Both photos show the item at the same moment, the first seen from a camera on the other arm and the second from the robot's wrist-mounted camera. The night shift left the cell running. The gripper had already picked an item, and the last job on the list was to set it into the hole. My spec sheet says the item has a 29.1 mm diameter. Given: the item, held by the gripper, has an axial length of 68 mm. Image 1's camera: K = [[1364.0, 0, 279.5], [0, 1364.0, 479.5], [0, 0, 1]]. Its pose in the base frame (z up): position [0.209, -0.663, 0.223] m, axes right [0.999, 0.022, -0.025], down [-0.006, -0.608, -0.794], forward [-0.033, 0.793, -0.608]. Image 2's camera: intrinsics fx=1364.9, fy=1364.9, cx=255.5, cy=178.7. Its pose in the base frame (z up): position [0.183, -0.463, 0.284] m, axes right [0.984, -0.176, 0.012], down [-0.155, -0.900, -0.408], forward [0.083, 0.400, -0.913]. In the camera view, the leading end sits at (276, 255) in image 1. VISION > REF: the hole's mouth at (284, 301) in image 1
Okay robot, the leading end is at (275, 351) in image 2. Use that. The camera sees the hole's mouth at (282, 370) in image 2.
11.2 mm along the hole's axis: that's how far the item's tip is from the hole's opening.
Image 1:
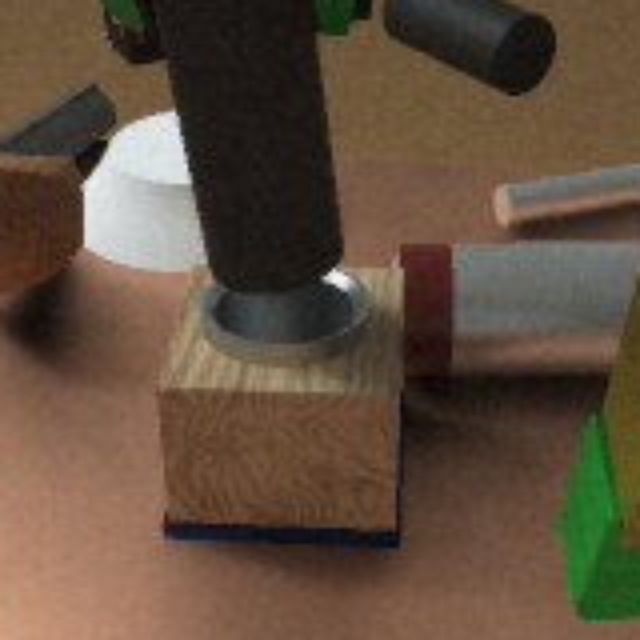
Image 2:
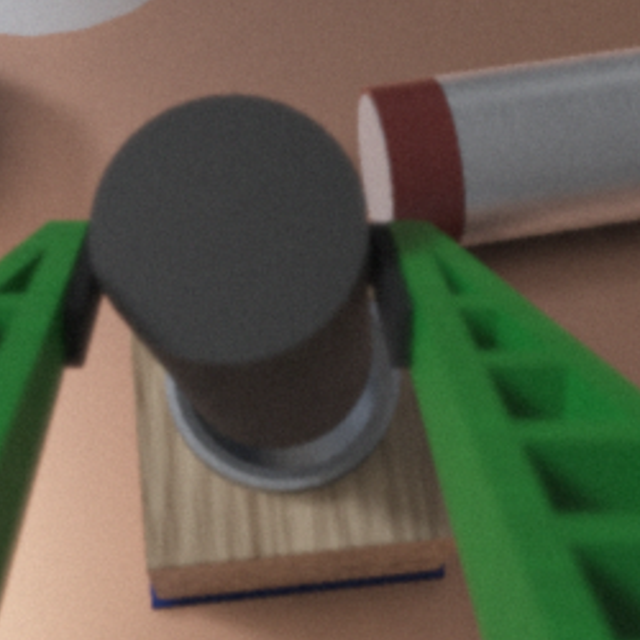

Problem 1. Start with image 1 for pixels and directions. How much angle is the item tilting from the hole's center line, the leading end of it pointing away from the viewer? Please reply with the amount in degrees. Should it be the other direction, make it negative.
+4

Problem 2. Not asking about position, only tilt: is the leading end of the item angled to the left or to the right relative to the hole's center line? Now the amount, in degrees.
right, 7°

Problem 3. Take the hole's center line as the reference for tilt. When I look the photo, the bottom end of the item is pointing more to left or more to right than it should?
right
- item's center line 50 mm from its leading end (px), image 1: (237, 30)
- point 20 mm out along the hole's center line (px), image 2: (286, 331)
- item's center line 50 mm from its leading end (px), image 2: (243, 268)
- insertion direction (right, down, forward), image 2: [-0.01, 0.41, 0.91]
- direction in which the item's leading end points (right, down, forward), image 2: [0.09, 0.31, 0.95]
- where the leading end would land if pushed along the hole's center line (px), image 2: (273, 372)
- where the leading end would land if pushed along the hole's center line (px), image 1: (277, 301)
